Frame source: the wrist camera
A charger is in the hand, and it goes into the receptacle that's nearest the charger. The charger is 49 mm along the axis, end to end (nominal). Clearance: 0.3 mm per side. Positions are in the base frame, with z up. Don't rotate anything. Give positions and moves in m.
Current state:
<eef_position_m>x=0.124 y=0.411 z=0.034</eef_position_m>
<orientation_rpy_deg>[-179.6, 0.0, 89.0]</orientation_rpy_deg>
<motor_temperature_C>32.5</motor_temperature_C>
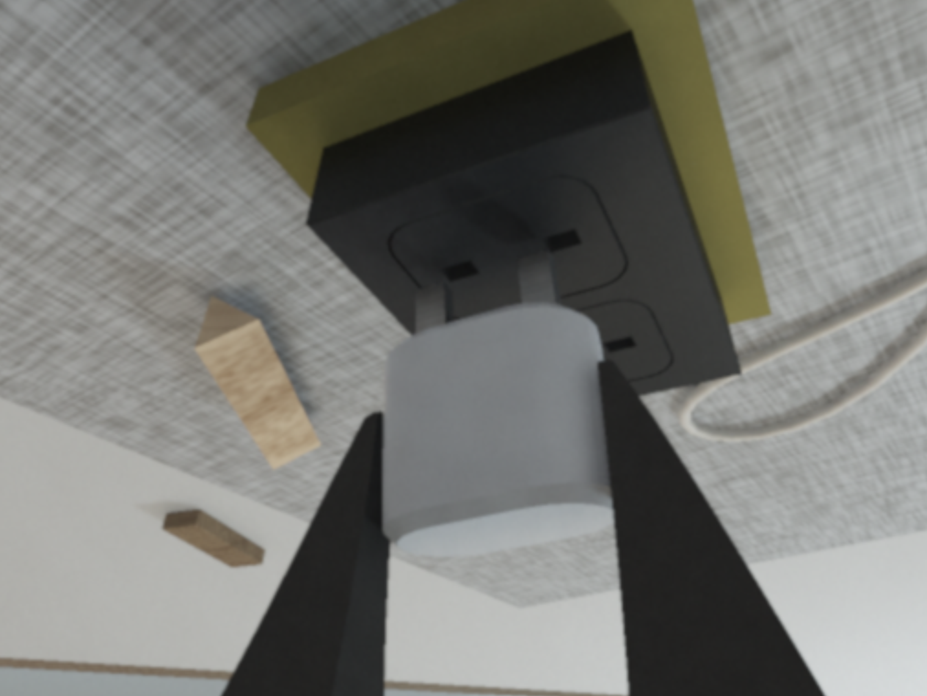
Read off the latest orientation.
[-179.6, 0.0, 89.0]

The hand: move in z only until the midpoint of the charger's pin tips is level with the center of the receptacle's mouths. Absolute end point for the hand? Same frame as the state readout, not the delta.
x=0.124 y=0.411 z=0.031
